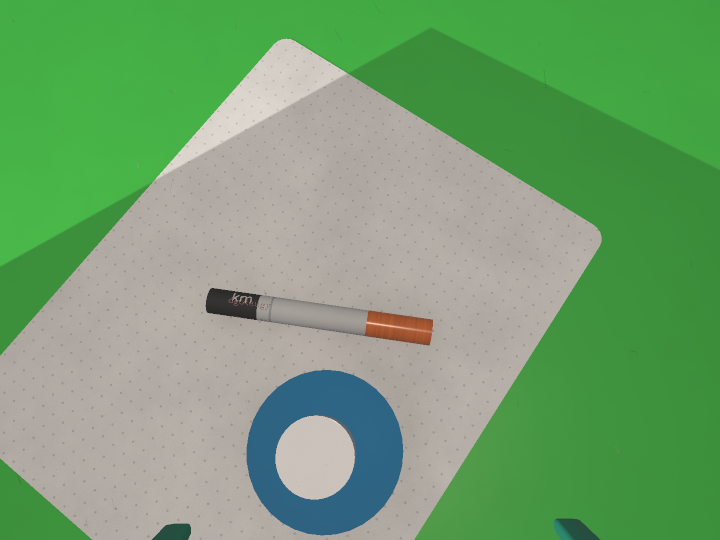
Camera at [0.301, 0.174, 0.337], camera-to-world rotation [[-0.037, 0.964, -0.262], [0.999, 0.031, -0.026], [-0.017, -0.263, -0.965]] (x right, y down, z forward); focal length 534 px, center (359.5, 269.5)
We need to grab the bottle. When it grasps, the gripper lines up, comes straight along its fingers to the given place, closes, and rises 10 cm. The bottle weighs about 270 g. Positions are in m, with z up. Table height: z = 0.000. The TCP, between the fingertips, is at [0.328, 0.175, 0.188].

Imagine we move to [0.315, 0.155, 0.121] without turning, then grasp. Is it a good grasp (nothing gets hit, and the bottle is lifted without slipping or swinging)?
Yes
